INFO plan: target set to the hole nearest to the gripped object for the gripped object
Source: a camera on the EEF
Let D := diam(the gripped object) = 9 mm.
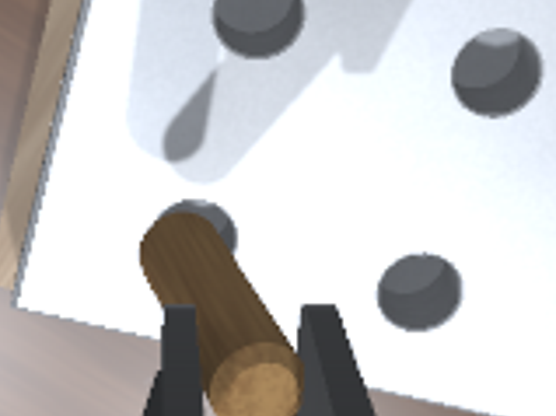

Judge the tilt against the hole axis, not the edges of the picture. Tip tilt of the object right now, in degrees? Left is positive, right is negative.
+12°
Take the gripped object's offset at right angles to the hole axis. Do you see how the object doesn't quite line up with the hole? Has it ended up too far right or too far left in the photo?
It's ended up too far left.
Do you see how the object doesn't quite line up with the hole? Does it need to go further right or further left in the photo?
It needs to go further right.
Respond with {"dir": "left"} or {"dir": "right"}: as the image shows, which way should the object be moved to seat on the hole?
{"dir": "right"}
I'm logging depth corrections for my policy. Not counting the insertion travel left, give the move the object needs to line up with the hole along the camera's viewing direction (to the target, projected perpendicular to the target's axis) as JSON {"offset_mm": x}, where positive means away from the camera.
{"offset_mm": 4}
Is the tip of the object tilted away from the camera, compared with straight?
No
